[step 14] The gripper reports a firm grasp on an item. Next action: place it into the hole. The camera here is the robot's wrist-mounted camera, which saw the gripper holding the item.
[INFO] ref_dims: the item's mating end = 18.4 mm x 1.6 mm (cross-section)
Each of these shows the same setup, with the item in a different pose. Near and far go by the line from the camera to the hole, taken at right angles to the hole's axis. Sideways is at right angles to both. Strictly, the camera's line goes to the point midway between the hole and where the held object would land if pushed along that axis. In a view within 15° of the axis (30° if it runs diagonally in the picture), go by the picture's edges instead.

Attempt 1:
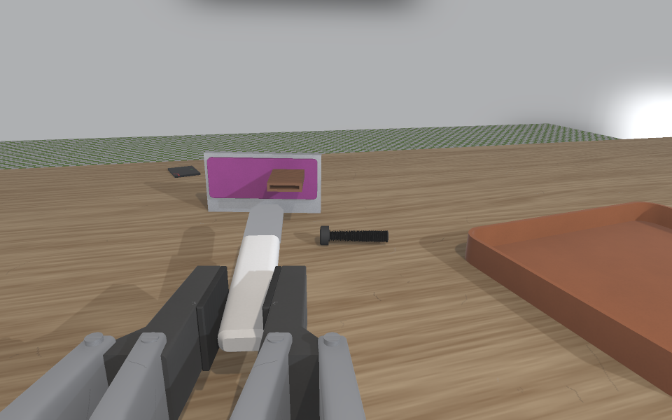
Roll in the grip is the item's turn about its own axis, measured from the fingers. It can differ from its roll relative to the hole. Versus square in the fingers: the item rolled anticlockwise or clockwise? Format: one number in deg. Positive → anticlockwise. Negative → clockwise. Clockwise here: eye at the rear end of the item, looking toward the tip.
0

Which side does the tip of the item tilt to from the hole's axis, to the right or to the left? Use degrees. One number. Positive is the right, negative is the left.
-4

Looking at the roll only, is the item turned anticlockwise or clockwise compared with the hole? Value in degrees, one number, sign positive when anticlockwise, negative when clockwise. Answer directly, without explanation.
1

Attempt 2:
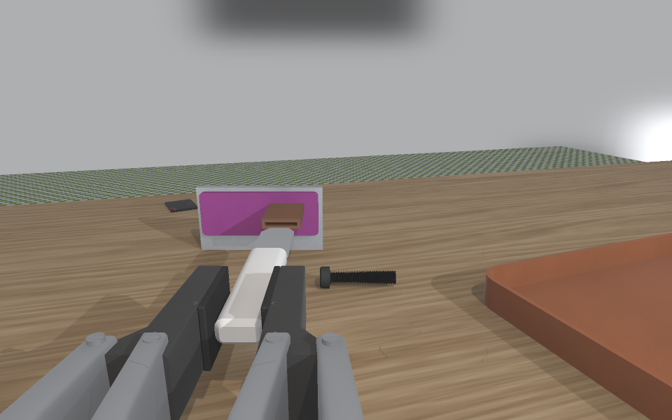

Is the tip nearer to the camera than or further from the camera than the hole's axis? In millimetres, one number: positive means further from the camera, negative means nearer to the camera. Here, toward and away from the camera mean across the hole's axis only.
0.0

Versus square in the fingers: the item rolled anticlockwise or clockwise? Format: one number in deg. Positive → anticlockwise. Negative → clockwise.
0

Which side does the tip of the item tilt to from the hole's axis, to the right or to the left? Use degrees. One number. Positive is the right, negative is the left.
0

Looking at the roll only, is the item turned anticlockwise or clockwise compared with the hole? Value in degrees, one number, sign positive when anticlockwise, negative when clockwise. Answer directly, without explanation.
0

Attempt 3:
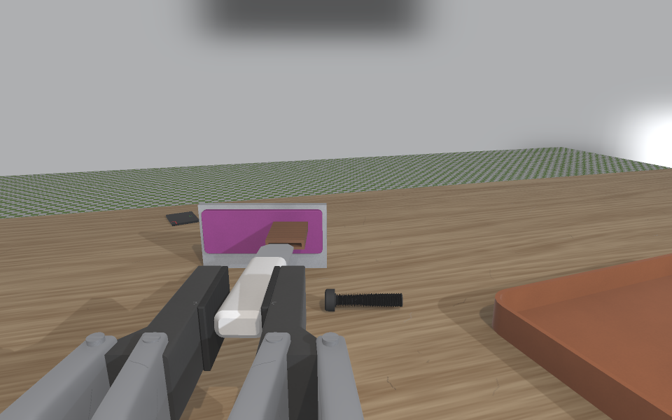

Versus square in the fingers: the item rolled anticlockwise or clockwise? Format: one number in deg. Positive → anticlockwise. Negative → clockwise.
0

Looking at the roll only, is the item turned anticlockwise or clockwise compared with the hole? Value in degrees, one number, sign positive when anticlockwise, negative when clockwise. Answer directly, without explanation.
0

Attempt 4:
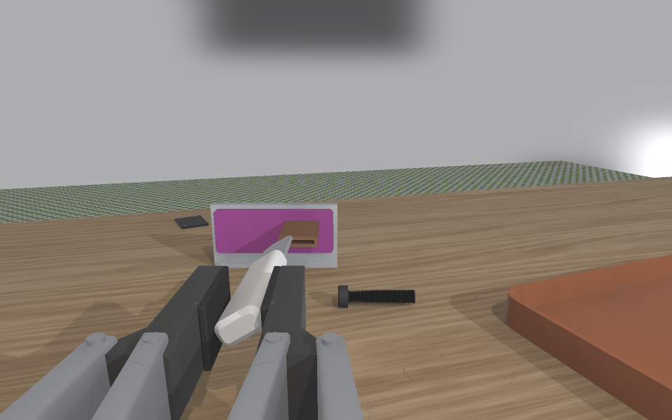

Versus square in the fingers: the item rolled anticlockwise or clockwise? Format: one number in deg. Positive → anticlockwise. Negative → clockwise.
31

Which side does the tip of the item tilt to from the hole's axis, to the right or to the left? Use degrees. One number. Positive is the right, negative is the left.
1

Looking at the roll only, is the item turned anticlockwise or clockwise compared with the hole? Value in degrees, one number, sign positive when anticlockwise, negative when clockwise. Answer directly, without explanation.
31

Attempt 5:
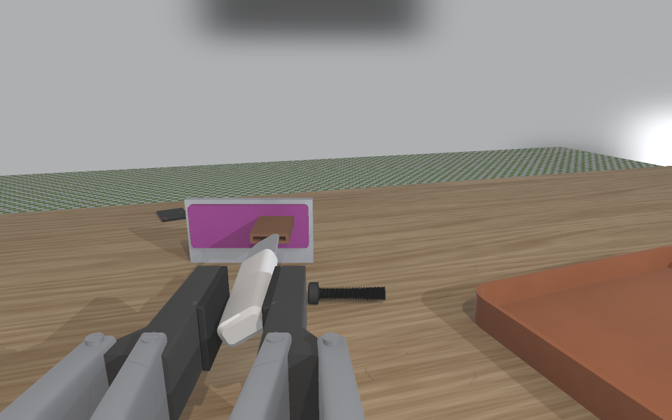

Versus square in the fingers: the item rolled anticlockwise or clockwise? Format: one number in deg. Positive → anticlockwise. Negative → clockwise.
29

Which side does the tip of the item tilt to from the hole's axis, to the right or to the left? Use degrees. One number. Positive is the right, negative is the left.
-3

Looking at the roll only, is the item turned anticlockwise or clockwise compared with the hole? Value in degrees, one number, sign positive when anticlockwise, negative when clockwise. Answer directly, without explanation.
29

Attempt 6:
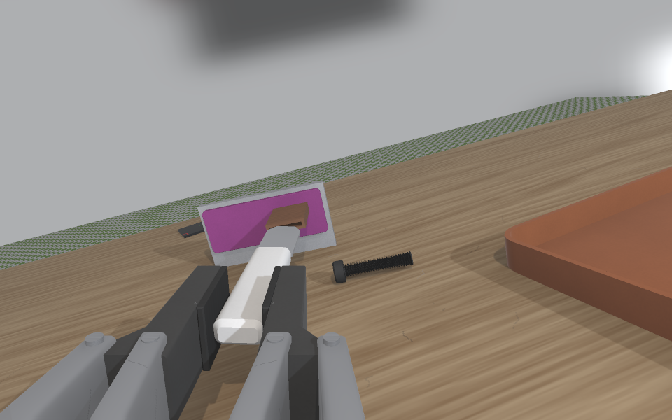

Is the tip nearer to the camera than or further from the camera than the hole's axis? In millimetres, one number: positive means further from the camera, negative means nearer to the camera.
-0.1

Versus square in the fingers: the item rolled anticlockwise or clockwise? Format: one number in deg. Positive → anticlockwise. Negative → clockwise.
0

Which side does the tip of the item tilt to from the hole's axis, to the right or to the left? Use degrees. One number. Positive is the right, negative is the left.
2

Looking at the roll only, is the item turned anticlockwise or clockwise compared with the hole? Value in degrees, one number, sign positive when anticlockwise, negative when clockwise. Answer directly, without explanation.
-12

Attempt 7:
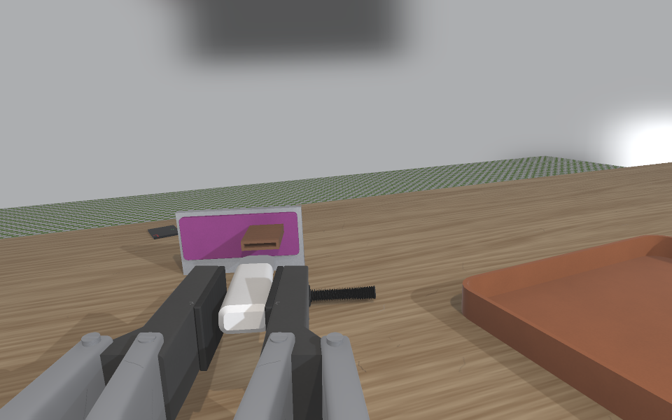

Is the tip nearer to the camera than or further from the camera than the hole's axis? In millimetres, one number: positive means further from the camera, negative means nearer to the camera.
3.2

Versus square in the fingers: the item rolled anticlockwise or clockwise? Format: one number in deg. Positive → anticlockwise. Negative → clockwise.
1

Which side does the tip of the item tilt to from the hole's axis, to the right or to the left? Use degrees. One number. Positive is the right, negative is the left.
-2

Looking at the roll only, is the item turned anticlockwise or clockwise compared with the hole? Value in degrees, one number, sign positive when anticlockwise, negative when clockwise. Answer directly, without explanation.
-2

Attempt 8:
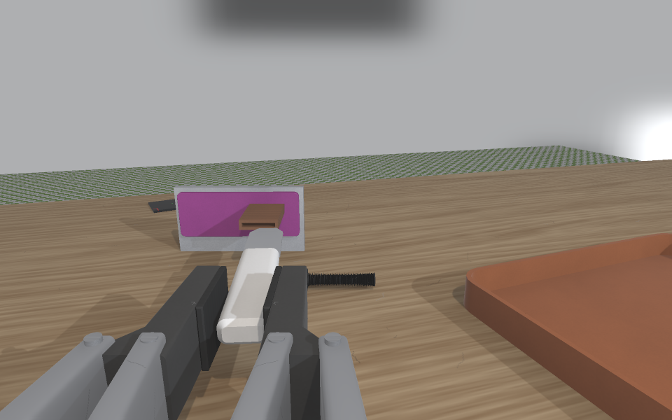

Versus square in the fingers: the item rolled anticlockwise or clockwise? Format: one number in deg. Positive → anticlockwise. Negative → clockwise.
0

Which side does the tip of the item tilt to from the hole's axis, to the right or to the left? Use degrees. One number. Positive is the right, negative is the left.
-3

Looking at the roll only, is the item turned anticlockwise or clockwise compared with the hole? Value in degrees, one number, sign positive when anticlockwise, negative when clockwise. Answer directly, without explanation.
0
